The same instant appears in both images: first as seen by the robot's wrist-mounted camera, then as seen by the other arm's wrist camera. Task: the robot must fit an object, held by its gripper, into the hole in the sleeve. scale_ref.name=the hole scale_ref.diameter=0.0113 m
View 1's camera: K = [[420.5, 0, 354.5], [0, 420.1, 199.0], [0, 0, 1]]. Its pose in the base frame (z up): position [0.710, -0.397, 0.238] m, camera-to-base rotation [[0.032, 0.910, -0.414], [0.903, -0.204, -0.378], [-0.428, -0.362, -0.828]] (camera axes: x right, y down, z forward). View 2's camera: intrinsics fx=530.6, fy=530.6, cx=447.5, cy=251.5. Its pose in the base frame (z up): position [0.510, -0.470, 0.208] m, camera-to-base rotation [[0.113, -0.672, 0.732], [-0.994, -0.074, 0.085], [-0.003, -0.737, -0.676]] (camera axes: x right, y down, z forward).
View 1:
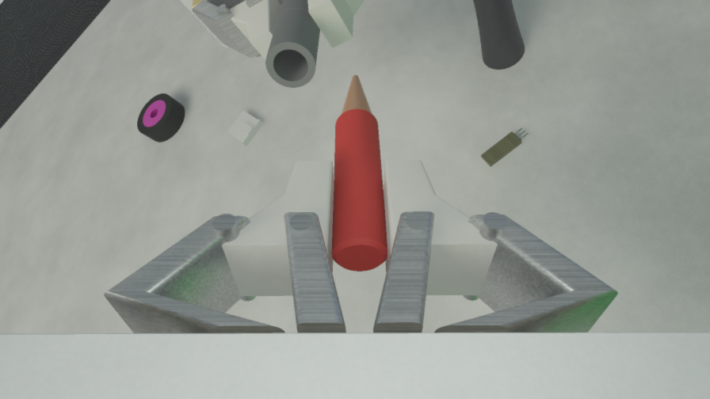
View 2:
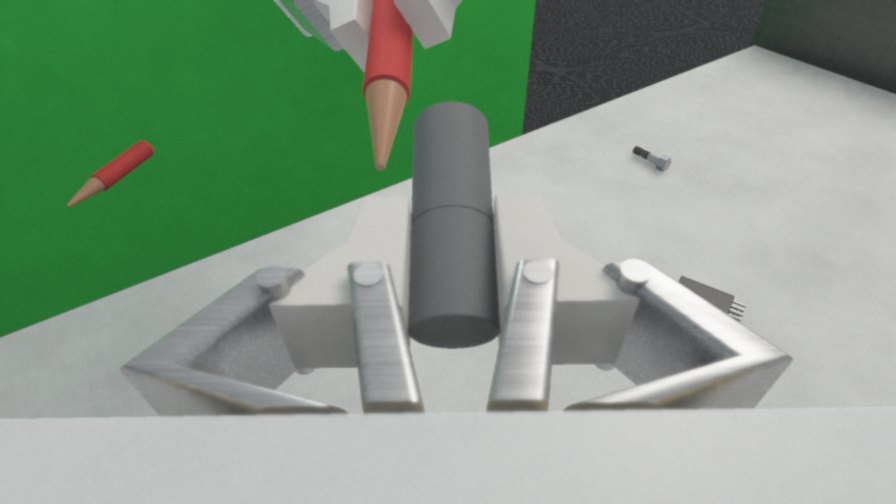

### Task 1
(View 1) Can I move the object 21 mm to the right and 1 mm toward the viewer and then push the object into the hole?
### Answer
No. That move goes the wrong way. Move the object 21 mm to the left and 1 mm toward the viewer. Then slide it straight in.
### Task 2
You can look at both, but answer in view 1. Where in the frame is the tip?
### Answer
[355, 77]
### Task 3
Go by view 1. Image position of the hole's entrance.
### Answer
[290, 65]
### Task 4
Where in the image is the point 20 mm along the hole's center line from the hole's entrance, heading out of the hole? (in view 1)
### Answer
[283, 100]
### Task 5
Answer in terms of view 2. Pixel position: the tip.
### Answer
[380, 167]
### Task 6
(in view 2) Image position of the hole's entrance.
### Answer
[450, 129]
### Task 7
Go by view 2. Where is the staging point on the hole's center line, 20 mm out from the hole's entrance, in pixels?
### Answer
[449, 65]
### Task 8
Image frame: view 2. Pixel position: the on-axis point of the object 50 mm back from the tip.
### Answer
[391, 34]
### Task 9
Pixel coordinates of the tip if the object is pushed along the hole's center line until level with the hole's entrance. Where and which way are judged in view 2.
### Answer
[380, 168]
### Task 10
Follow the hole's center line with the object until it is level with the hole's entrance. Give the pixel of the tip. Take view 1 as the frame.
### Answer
[355, 77]
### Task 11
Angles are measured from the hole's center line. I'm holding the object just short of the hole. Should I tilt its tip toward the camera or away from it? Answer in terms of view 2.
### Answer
Away from the camera.
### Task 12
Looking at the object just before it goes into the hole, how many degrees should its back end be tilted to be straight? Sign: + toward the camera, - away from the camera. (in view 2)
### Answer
+2°
